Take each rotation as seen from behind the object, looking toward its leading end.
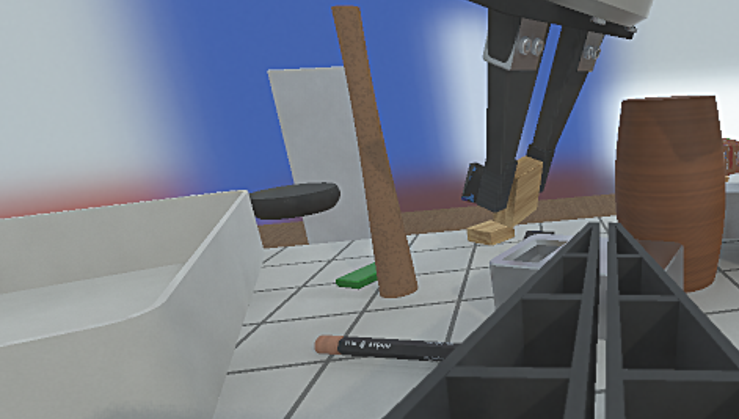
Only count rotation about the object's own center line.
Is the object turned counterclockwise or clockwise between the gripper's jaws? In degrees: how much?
Counterclockwise, 1°
